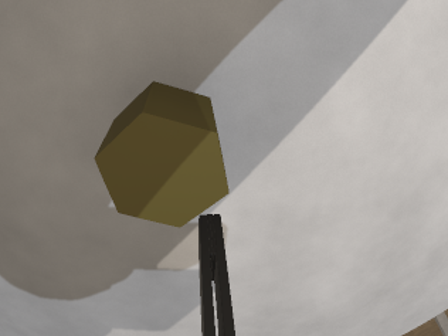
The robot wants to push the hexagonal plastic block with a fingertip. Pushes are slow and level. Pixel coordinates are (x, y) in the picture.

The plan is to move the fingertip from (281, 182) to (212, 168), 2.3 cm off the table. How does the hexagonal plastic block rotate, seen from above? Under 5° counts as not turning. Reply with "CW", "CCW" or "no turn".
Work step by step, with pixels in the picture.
In the picture, it goes mostly left.
The center of mass is at (165, 152). Projected to the push's height, it's at (165, 158).
The push's line passes through the center of mass.
Pushing left, through the center of mass, slides it with almost no turn.
Answer: no turn
